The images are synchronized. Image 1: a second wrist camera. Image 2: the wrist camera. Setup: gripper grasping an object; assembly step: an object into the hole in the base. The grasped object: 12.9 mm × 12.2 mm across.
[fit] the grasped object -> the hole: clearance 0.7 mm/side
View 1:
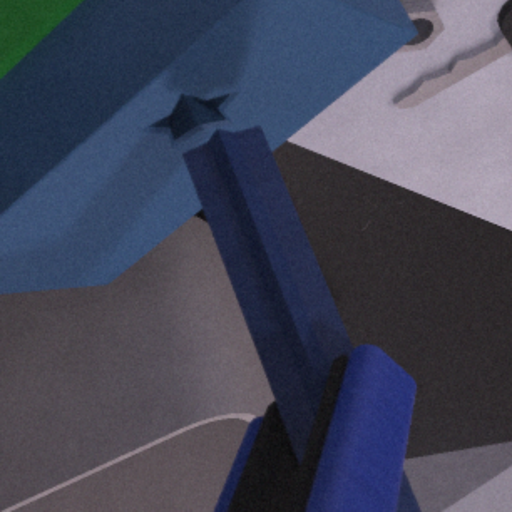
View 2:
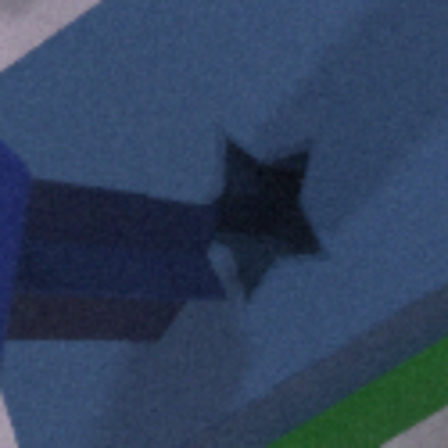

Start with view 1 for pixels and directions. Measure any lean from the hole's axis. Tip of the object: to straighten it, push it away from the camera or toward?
Away

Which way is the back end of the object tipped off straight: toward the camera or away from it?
The back end is tipped away from the camera.

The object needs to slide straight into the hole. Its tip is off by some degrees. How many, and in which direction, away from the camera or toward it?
2.1 degrees, toward the camera.

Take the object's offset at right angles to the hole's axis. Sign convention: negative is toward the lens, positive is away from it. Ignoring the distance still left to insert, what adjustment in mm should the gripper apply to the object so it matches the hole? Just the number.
5.0

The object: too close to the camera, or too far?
Too close

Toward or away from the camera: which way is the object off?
Toward the camera

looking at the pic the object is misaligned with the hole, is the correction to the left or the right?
to the left

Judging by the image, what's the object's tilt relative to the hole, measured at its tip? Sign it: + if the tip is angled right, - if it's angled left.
2.9°

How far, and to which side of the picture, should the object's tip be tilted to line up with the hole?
2.9° to the left
